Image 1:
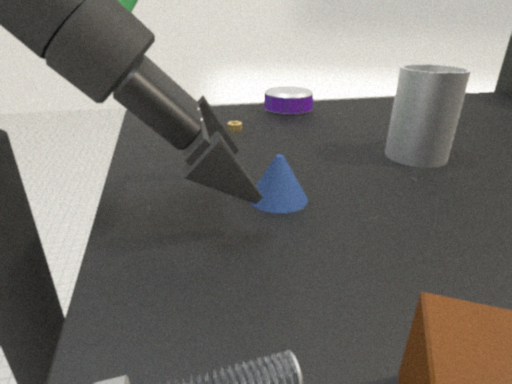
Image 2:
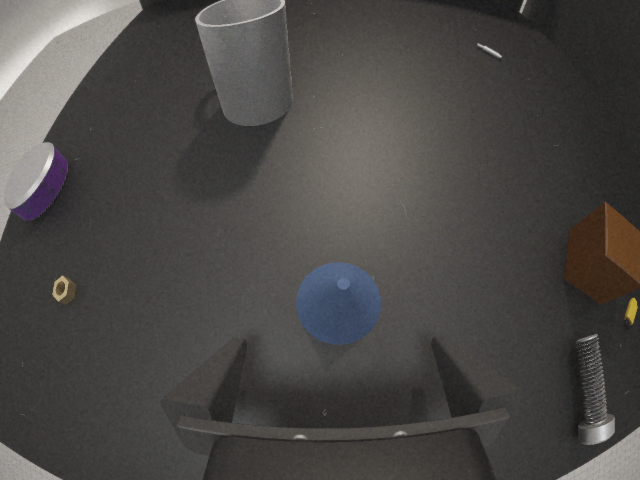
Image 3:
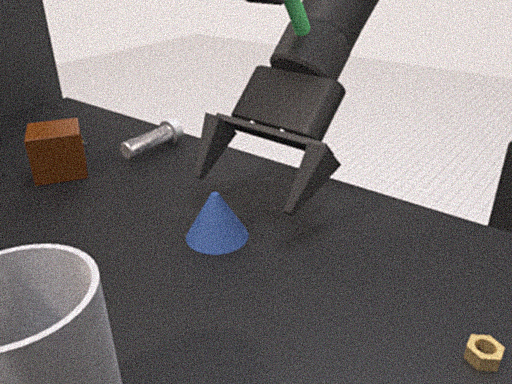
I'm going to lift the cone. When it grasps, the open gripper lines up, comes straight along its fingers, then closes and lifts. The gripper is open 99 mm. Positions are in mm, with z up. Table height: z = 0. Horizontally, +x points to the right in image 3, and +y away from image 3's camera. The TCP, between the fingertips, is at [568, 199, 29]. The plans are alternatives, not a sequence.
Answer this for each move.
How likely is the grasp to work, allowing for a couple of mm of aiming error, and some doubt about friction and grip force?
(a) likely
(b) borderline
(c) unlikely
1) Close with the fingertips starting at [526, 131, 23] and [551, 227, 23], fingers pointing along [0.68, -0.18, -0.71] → c
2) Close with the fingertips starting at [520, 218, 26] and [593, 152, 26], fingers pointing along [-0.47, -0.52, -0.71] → c
